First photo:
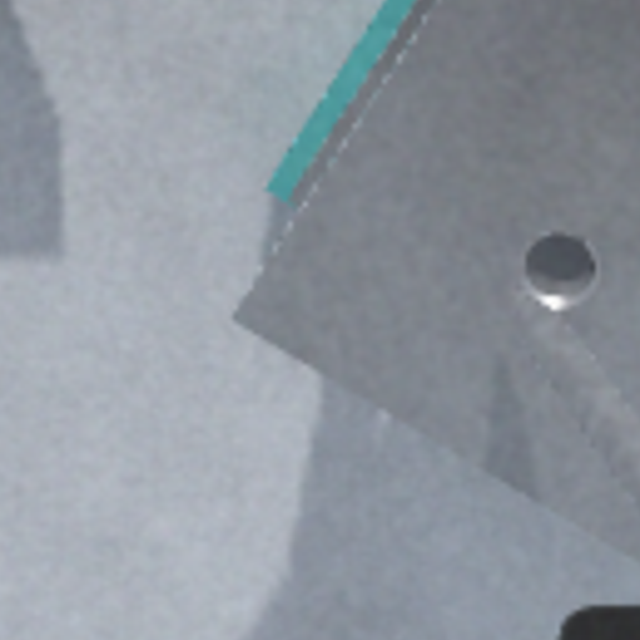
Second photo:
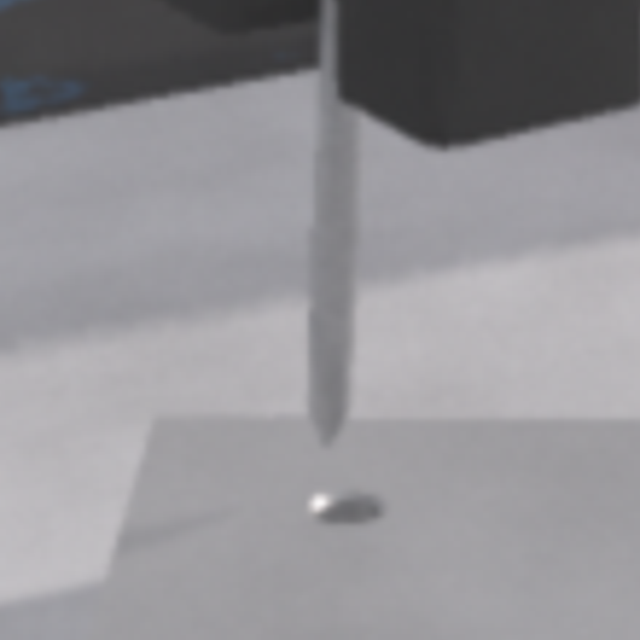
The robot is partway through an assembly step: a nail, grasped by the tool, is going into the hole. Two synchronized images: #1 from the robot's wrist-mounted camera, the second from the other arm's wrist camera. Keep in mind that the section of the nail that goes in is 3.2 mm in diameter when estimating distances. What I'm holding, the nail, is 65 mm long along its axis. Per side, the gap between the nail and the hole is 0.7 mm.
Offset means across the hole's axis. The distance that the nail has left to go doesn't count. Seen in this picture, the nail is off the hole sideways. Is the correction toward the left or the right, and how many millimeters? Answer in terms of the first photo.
Toward the right, 2.7 mm
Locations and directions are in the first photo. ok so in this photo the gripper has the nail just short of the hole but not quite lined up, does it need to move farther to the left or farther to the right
farther to the right
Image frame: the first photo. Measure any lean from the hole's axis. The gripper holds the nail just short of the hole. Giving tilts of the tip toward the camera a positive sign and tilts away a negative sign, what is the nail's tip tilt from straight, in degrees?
+6°
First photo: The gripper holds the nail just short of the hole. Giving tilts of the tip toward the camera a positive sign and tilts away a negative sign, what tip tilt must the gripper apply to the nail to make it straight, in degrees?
-6°
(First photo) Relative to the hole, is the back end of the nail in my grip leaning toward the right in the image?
Yes
